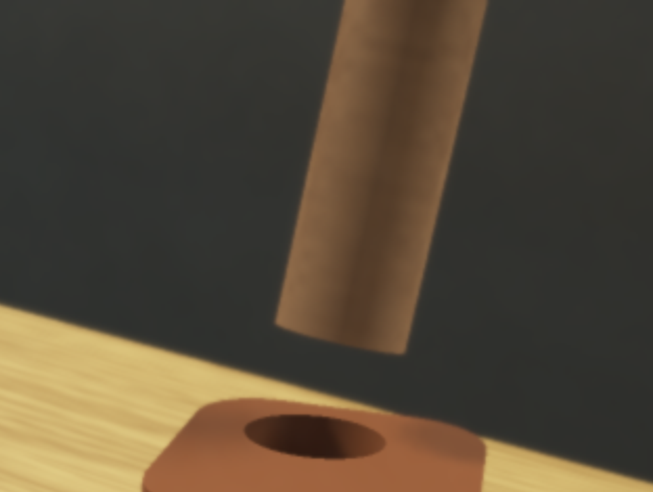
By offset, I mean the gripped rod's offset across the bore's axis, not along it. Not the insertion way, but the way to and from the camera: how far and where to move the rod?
6.0 mm closer to the camera
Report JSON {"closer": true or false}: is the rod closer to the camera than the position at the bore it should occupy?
{"closer": false}
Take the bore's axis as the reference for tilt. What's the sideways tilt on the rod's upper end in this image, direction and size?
Right, 7°
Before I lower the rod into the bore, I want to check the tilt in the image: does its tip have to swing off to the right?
Yes
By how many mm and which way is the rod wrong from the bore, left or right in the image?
2.2 mm right
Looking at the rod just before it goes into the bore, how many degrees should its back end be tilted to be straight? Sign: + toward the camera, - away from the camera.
+8°
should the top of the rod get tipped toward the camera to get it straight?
yes
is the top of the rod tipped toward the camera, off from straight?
no
